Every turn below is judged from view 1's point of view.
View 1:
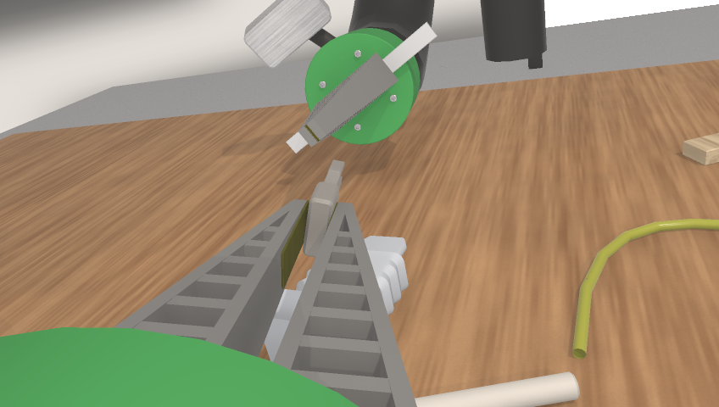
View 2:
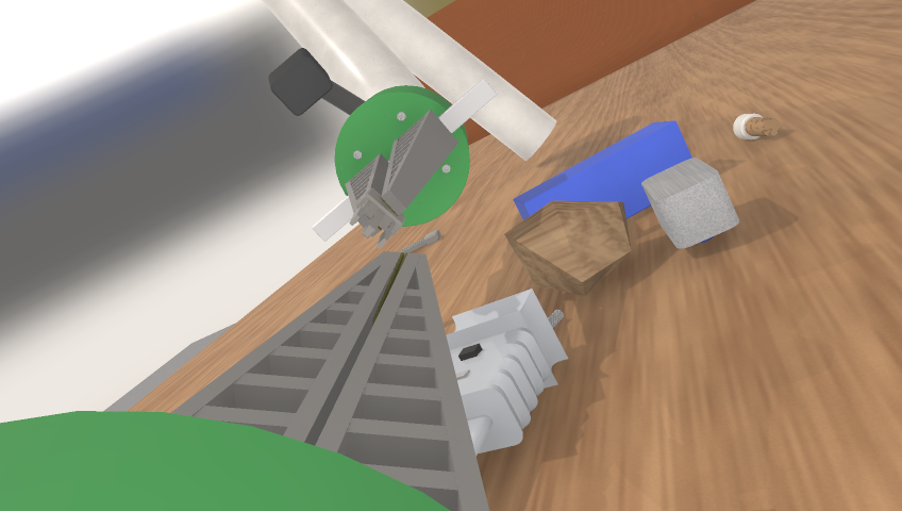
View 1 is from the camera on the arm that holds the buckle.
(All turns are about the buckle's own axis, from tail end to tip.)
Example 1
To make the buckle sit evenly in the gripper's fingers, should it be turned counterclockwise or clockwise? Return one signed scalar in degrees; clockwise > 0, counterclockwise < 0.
-8
